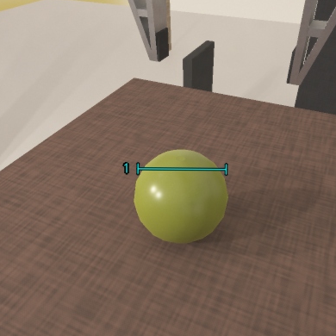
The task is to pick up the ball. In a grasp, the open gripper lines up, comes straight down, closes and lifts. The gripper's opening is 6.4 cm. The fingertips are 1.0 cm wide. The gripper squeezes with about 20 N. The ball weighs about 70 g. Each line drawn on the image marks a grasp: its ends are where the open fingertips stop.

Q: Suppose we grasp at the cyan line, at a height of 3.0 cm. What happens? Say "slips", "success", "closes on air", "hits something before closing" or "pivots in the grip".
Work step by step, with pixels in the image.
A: Open fingertips: [138, 168] and [226, 169]
Way in: clear.
The fingers overlap it by 1.8 cm from their tips.
They meet a corner or a slope.
That's too steep for friction to hold.
Answer: slips
